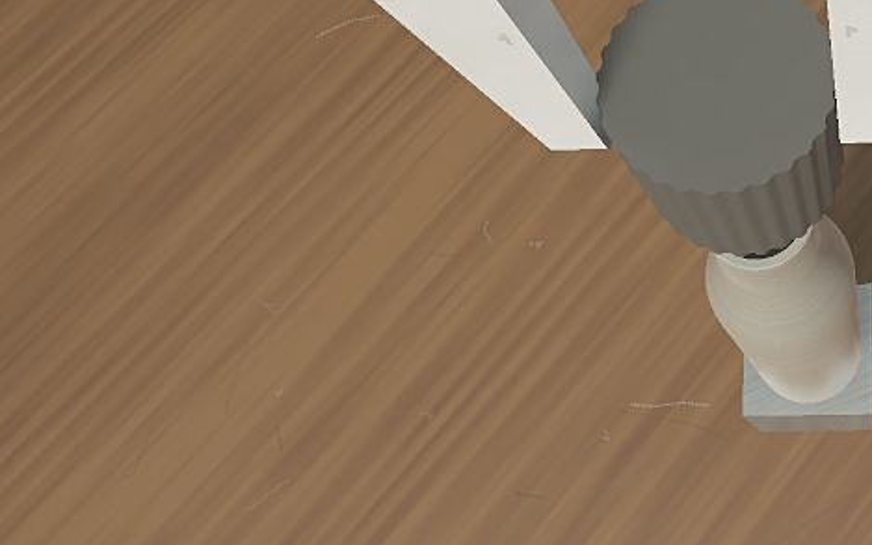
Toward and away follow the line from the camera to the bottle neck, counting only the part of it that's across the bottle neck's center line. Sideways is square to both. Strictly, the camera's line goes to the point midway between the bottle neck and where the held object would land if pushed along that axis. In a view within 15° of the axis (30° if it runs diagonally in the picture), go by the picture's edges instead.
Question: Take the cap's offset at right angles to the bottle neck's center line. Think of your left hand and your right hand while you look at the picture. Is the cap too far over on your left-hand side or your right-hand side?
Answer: It's too far over on the right-hand side.
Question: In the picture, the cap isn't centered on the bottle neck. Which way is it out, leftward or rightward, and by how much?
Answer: Rightward, 0.8 mm
